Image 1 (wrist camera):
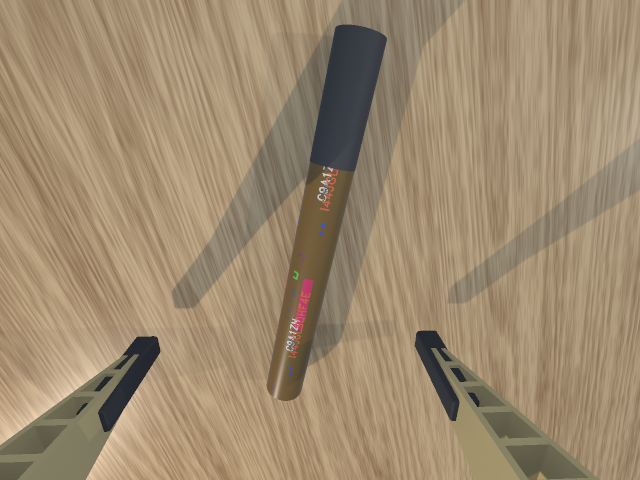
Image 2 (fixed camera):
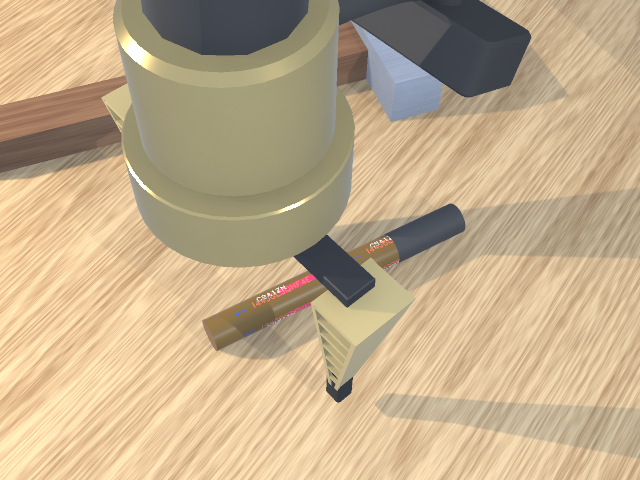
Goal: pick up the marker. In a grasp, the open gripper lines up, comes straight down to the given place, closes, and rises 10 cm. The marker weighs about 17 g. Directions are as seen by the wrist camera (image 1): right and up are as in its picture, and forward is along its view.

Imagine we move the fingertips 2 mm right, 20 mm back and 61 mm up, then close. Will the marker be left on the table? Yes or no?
No
